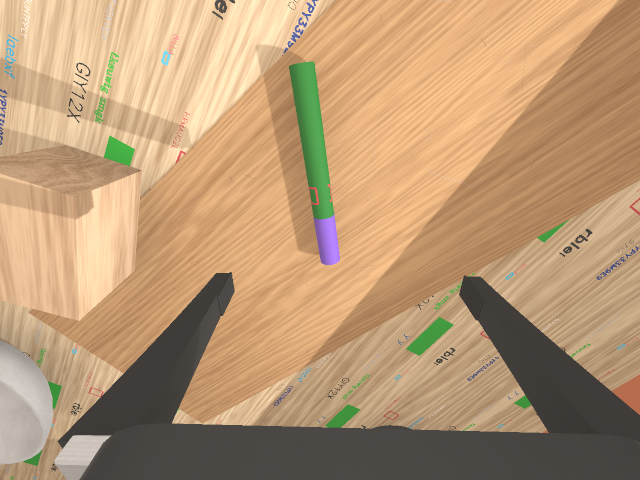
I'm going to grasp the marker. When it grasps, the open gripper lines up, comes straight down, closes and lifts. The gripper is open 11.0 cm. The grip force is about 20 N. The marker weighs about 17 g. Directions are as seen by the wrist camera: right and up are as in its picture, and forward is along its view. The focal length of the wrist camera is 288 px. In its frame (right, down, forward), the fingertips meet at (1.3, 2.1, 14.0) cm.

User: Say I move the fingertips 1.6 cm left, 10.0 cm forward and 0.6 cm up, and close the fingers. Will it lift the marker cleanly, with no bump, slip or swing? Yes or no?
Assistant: Yes
